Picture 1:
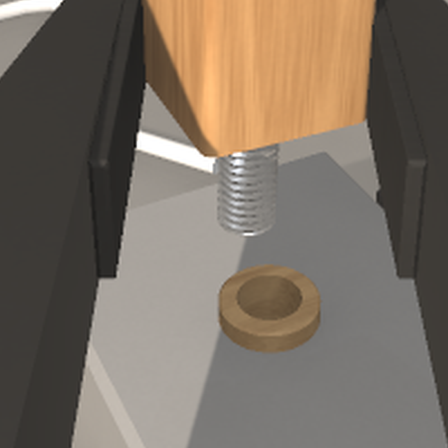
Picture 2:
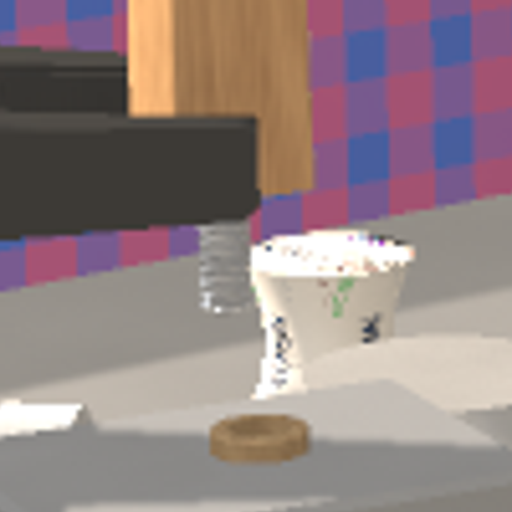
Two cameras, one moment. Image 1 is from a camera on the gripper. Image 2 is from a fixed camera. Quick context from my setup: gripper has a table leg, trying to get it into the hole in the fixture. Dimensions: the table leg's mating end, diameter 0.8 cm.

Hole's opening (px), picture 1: (269, 297)
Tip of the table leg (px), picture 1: (246, 219)
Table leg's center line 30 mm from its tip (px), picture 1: (253, 20)
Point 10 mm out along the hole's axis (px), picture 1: (269, 243)
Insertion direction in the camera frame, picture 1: [0.01, 0.88, 0.47]
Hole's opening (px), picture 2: (259, 427)
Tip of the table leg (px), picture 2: (226, 306)
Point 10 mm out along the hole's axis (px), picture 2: (257, 362)
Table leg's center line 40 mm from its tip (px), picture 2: (218, 47)
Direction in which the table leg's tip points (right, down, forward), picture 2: [0.02, 0.97, 0.23]
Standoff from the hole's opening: 17.8 mm
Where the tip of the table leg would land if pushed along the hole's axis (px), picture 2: (230, 421)
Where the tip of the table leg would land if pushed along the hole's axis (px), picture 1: (246, 319)
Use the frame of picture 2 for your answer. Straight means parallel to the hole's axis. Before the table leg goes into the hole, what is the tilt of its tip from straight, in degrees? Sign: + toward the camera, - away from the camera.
-2°
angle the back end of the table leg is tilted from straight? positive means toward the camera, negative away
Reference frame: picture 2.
+2°
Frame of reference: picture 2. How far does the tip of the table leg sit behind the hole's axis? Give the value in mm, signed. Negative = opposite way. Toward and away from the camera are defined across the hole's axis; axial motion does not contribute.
3.7
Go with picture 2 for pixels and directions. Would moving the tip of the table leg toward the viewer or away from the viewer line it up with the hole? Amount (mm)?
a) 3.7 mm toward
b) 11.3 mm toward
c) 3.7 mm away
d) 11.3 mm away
a
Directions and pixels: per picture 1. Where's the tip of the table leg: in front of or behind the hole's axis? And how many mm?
In front, 4.6 mm
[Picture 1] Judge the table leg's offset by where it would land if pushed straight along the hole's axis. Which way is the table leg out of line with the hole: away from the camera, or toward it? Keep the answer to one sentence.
It is out of line toward the camera.
